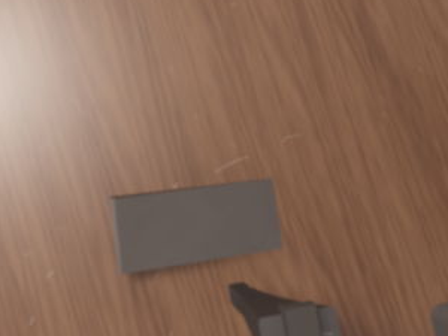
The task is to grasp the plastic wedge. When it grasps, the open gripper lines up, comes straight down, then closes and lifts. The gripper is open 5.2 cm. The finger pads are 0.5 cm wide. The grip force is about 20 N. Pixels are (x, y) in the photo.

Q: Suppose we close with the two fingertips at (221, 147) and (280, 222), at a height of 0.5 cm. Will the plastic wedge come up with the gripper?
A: No
